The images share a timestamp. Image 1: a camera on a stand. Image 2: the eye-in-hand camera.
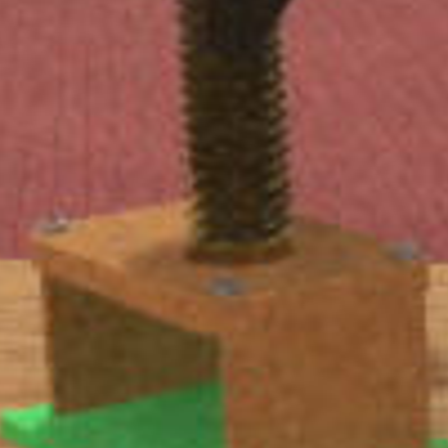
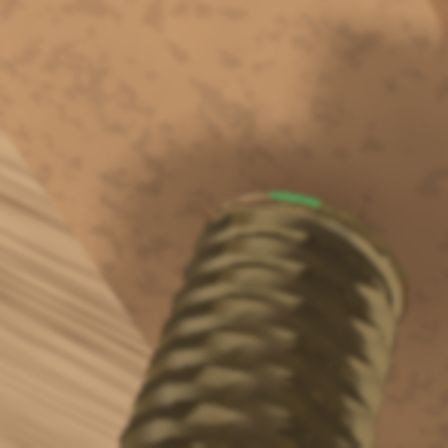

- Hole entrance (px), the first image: (240, 252)
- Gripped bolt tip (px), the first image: (240, 239)
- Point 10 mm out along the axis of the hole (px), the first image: (237, 197)
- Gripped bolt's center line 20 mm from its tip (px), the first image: (234, 129)
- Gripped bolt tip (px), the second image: (299, 271)
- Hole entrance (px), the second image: (302, 273)
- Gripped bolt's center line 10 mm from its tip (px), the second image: (270, 367)
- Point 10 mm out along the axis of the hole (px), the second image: (274, 366)
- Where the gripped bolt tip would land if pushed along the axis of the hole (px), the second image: (304, 255)
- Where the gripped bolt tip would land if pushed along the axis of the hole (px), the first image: (240, 249)
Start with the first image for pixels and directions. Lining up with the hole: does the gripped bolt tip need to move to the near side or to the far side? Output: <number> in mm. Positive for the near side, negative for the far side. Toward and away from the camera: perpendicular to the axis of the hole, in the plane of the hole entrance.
3
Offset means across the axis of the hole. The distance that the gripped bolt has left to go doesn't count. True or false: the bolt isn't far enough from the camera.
False
